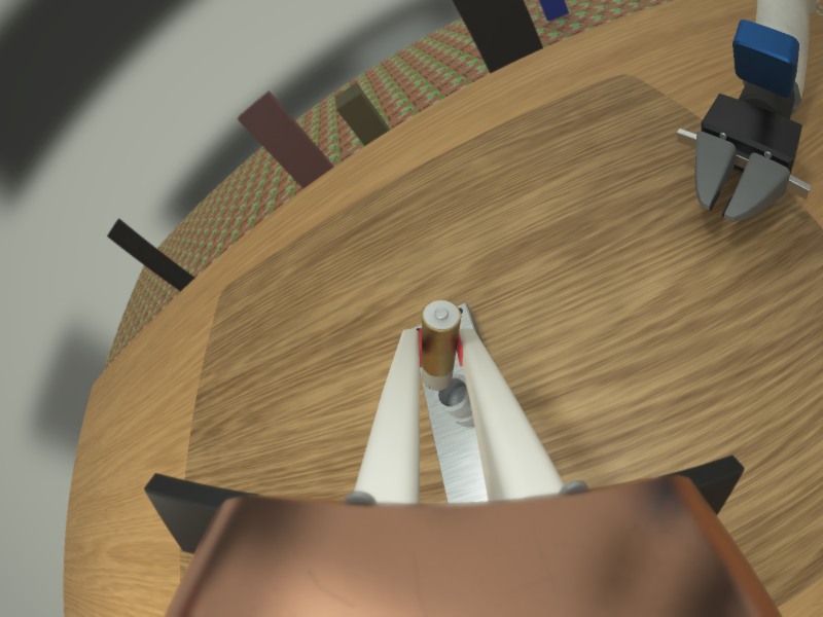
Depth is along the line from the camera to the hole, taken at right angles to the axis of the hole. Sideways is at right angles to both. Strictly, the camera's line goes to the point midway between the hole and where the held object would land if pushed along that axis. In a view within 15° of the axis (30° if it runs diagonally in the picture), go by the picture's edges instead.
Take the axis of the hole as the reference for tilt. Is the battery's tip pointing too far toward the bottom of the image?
Yes
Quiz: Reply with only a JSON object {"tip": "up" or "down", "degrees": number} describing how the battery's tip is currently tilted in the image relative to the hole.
{"tip": "down", "degrees": 22}
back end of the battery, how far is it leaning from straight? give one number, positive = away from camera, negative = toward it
-18°
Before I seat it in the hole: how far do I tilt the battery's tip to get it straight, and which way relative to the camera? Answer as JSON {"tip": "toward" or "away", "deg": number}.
{"tip": "toward", "deg": 18}
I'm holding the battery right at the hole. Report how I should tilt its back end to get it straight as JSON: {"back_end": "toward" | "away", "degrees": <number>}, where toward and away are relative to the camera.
{"back_end": "away", "degrees": 18}
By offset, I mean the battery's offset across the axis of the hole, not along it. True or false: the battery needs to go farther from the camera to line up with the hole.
False
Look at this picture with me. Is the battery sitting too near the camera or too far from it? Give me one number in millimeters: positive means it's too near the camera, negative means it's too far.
-2.8 mm
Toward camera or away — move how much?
2.8 mm toward the camera.
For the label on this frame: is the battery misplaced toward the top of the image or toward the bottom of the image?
Top
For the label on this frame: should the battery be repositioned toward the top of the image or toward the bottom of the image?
Bottom
